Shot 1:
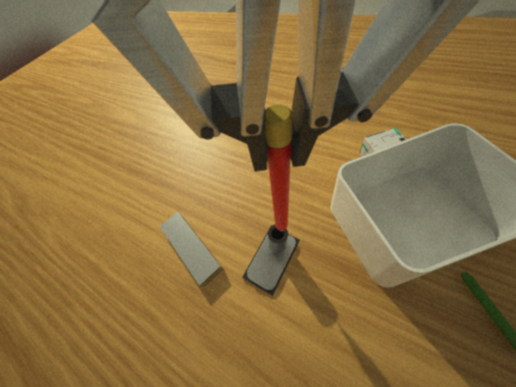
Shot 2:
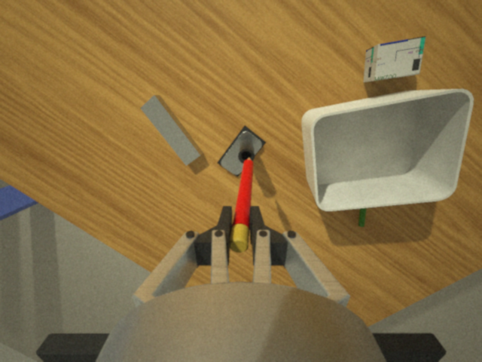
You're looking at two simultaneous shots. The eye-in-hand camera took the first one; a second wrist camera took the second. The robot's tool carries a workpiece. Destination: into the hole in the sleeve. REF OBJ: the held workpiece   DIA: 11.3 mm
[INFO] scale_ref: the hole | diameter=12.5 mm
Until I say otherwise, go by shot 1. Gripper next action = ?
Tilt the workpiece's rear end 2° right, pivoting on its leading end. Shift the workpiece 3 mm left and 1 mm toward the camera. Then guide it straight in.
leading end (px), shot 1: x=281, y=230
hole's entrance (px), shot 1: x=277, y=233
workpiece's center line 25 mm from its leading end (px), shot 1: x=281, y=221
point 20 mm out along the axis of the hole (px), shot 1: x=278, y=226
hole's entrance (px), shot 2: x=246, y=156
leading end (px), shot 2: x=249, y=157
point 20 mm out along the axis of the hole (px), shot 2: x=246, y=162
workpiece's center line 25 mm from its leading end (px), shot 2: x=248, y=166
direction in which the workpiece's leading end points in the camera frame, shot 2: [0.08, -0.46, 0.89]
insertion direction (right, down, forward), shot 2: [0.04, -0.46, 0.89]

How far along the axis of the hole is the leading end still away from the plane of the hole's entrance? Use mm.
Can't tell exactly from this far: probably 0 to 8 mm. A closer look would help.
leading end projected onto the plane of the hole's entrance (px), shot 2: x=249, y=156
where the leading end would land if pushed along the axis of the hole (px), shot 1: x=281, y=232
